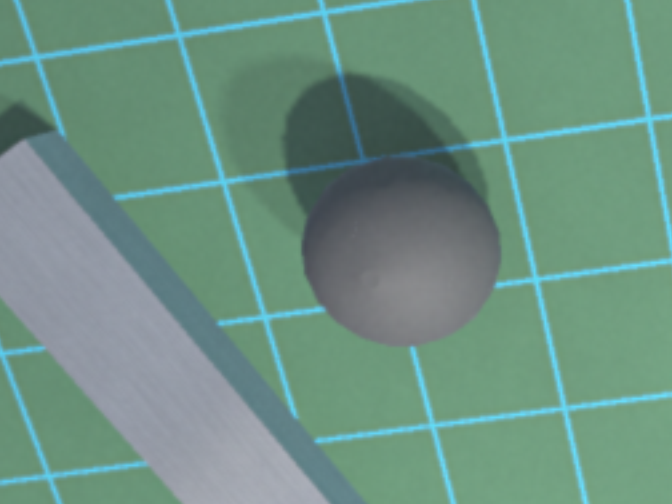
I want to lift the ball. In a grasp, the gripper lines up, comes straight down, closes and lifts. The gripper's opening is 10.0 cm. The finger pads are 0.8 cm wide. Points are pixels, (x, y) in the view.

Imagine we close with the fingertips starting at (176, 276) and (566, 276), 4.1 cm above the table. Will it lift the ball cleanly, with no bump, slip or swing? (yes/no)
no
